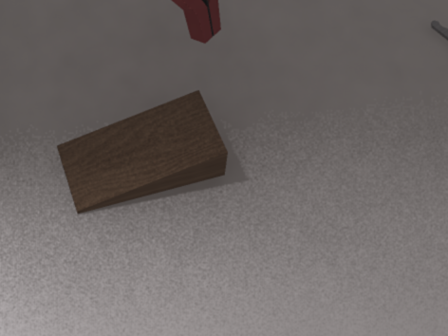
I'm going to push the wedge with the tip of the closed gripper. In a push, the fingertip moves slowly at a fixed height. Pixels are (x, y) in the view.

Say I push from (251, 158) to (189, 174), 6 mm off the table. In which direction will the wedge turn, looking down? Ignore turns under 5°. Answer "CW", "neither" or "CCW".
CW
